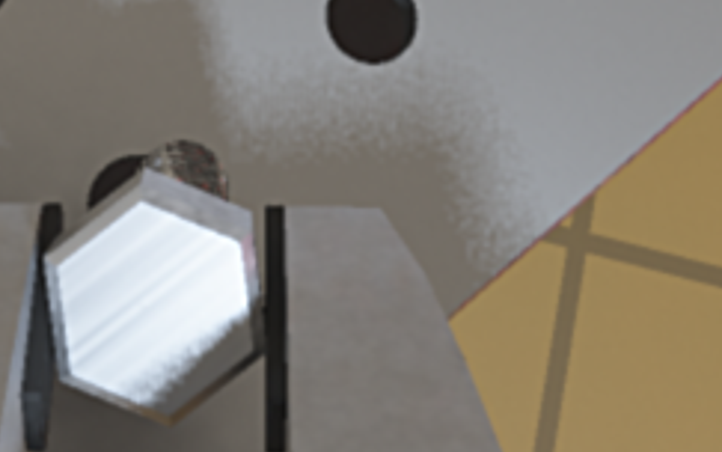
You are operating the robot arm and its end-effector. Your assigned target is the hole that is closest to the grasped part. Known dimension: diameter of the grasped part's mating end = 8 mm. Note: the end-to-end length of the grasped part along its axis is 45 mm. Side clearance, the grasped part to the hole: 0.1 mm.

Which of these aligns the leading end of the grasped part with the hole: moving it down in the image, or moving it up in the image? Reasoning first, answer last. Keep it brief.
Tip at (181, 186), hole at (136, 205)
Gap along the axis ≈ 1.2 mm
Pushed straight in, it lands at (179, 188)
Its miss has a component of 17.6 px up in the image
Scale that way ≈ 12.32 px/mm
Offset = 17.6 / 12.32 = 1.4 mm
Answer: Down
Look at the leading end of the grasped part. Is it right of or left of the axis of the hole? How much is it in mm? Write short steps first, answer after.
Tip at (181, 186), hole at (136, 205)
Gap along the axis ≈ 1.2 mm
Pushed straight in, it lands at (179, 188)
Its miss has a component of 42.8 px right
Scale that way ≈ 11.96 px/mm
Offset = 42.8 / 11.96 = 3.6 mm
Answer: Right, 3.6 mm
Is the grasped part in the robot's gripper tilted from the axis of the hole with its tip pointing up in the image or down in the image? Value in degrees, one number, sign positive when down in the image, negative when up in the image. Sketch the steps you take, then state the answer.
Tip at (181, 186)
30 mm back along its center line: (165, 259)
If it were straight, that would be at (240, 147)
The difference has a component of 111.3 px down in the image
At about 15.21 px/mm, that's 111.3 / 15.21 = 7.3 mm
Its rear end leans asin(7.3 / 30) = 14° that way, so its tip points up in the image
Answer: -14
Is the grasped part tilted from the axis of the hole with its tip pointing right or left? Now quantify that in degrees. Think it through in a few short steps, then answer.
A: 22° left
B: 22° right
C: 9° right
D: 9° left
Tip at (181, 186)
30 mm back along its center line: (165, 259)
If it were straight, that would be at (240, 147)
The difference has a component of 71.7 px left
At about 14.7 px/mm, that's 71.7 / 14.7 = 4.9 mm
Its rear end leans asin(4.9 / 30) = 9° that way, so its tip points right
Answer: C
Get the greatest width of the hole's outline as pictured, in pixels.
102 px
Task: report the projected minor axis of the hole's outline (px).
99 px
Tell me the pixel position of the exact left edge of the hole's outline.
(86, 204)
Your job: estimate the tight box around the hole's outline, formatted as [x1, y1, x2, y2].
[86, 154, 186, 256]
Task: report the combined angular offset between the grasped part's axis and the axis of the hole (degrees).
17°
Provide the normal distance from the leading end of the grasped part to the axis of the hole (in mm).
3.8 mm
